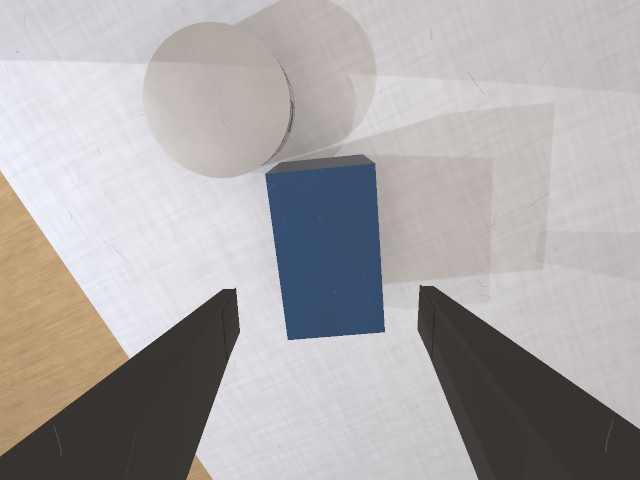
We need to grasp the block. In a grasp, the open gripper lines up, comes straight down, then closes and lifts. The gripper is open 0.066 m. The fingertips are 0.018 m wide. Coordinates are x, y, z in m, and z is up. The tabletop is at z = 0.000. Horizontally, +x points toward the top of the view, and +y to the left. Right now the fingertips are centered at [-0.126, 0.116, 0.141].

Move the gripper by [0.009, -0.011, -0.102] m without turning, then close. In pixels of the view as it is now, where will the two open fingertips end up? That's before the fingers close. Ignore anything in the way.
[290, 222] and [398, 220]

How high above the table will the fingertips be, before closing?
0.039 m

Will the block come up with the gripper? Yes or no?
No

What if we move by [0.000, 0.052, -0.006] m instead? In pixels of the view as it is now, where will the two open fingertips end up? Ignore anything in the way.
[105, 301] and [276, 299]

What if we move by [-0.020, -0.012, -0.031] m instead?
[282, 319] and [426, 316]

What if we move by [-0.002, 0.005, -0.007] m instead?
[228, 306] and [399, 303]

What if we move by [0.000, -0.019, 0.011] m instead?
[287, 325] and [483, 322]

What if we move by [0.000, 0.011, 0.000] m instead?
[207, 310] and [387, 307]

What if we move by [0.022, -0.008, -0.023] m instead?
[266, 236] and [428, 233]

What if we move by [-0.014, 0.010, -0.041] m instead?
[236, 298] and [374, 296]

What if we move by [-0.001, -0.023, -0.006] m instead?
[300, 304] and [474, 302]
